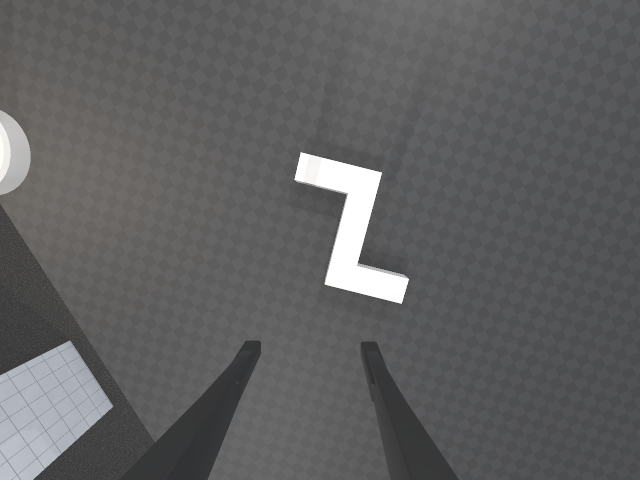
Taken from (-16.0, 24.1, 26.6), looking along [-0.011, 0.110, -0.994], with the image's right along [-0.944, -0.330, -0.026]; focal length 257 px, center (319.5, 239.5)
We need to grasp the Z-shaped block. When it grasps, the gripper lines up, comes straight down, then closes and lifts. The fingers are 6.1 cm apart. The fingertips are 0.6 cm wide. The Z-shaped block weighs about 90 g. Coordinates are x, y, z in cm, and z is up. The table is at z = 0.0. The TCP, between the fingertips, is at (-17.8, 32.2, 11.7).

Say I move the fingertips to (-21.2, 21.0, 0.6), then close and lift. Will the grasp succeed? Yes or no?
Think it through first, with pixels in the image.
Open fingertips: (355, 200) and (417, 200)
Their height above the table: 0.6 cm
Way in: a finger hits the Z-shaped block at (347, 204).
Answer: No

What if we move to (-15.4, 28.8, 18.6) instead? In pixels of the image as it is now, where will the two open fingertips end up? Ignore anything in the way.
(172, 341) and (355, 343)

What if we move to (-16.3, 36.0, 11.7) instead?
(220, 392) and (316, 394)

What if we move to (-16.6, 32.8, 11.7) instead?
(239, 348) and (338, 349)

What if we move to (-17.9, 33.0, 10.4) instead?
(263, 347) and (354, 348)
